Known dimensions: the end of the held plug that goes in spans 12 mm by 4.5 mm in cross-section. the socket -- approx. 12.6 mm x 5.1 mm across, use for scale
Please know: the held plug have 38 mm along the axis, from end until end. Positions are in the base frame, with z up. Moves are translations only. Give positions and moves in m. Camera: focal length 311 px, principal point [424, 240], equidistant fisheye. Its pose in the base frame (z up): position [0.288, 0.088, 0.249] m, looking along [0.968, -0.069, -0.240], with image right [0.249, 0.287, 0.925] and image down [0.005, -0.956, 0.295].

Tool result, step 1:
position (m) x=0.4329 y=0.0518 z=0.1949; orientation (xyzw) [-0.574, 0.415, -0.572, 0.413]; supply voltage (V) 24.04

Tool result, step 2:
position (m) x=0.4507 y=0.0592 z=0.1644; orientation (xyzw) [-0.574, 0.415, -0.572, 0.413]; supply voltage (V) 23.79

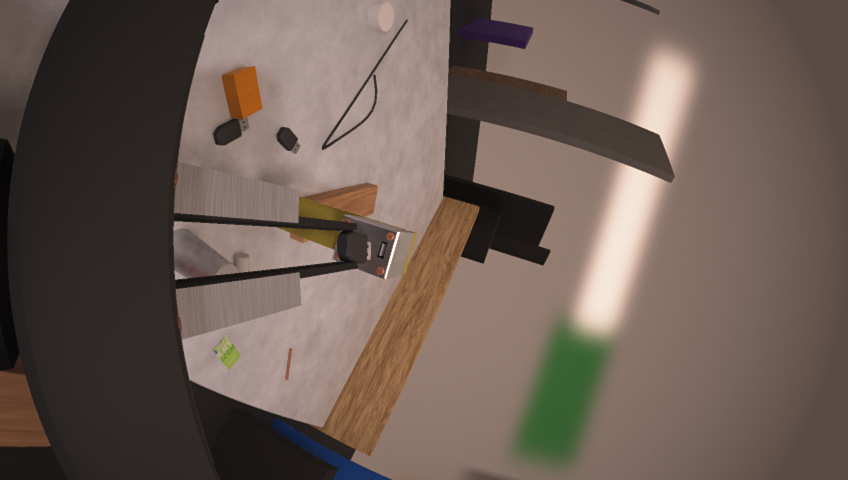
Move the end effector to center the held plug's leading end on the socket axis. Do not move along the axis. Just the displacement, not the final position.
x=0.0000 y=0.0006 z=0.0008
